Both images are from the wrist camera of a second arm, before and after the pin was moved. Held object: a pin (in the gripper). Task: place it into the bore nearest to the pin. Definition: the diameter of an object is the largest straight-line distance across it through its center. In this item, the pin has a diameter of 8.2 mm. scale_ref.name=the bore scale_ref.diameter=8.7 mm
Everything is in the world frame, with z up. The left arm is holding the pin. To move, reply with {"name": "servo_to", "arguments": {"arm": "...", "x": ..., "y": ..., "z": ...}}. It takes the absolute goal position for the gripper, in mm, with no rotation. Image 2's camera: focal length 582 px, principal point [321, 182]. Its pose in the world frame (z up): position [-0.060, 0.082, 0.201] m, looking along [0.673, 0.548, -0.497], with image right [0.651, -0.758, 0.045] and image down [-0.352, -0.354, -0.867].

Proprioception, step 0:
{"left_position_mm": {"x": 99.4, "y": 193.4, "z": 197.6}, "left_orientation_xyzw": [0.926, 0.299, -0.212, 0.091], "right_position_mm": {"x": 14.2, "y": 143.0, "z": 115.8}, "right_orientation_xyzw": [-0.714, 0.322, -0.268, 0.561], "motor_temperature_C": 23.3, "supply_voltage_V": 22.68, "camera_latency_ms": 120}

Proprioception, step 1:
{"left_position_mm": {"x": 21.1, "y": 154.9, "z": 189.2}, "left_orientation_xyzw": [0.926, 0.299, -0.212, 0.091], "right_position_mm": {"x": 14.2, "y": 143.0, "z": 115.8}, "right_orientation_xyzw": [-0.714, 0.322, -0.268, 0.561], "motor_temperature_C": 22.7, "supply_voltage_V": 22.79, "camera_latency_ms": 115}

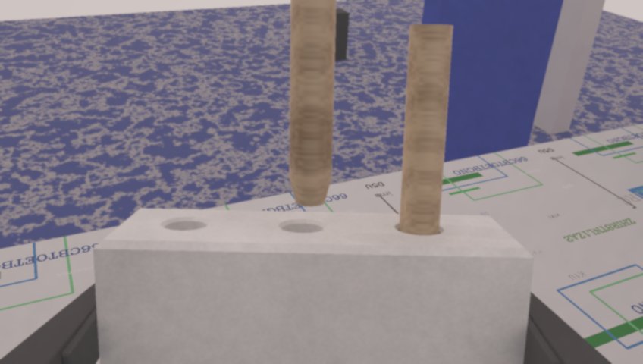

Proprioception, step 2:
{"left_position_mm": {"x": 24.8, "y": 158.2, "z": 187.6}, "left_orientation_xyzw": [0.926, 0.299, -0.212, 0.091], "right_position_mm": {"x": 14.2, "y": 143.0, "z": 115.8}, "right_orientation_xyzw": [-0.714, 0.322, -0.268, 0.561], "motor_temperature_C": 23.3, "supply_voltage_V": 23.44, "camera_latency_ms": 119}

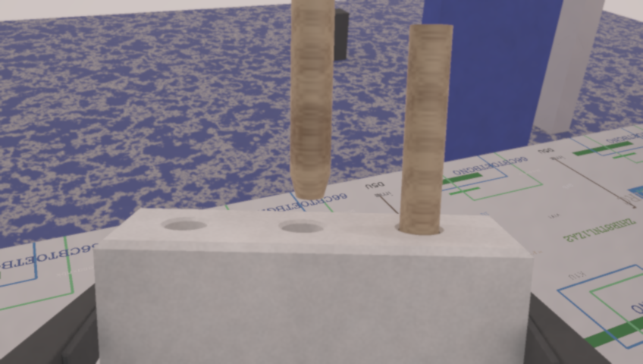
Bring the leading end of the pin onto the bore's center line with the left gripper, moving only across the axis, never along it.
{"name": "servo_to", "arguments": {"arm": "left", "x": 24.0, "y": 159.3, "z": 187.5}}

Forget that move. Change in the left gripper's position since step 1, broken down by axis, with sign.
{"x": 3.7, "y": 3.3, "z": -1.6}

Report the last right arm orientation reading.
[-0.714, 0.322, -0.268, 0.561]

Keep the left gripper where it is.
{"name": "servo_to", "arguments": {"arm": "left", "x": 24.8, "y": 158.2, "z": 187.6}}
